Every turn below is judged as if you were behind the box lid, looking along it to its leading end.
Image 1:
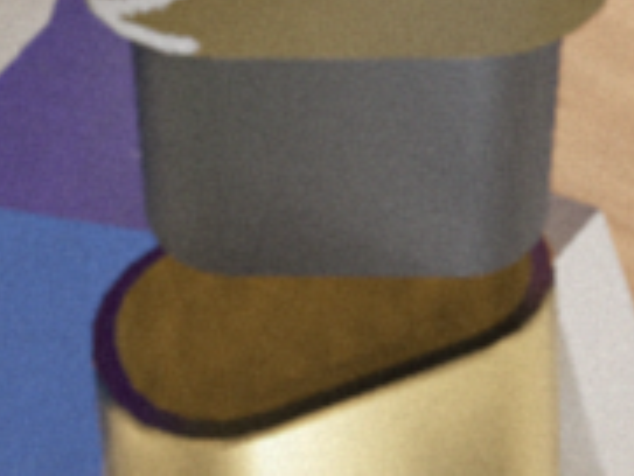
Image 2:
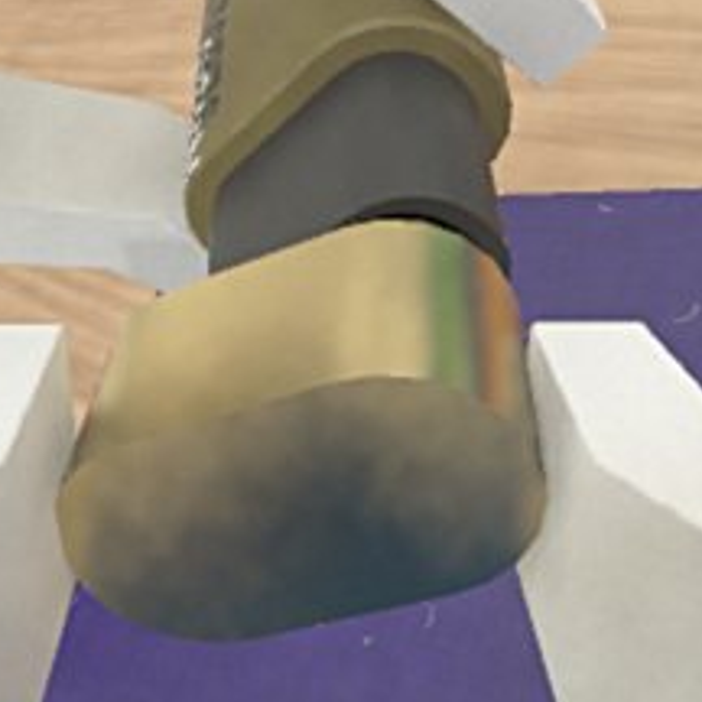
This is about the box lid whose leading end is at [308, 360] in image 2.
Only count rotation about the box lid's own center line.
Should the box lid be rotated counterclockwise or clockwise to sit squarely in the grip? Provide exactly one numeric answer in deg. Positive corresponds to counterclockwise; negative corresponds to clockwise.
-25.3
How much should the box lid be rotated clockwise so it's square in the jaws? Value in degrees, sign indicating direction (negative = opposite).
25.3
